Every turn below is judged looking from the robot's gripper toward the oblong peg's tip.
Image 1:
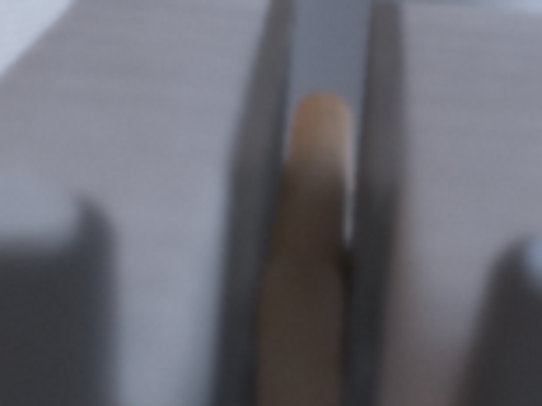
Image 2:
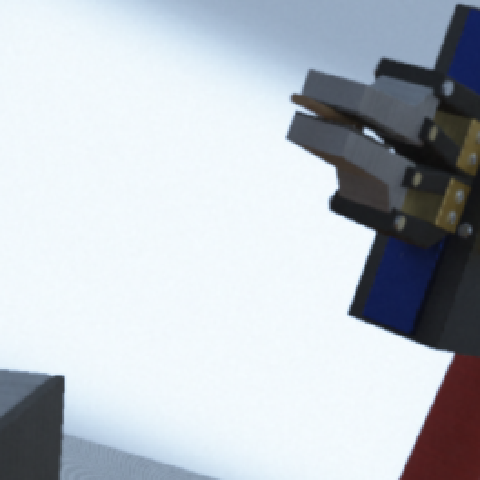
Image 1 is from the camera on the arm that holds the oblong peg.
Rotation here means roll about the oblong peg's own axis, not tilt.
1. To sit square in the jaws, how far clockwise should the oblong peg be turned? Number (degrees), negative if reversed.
4.0
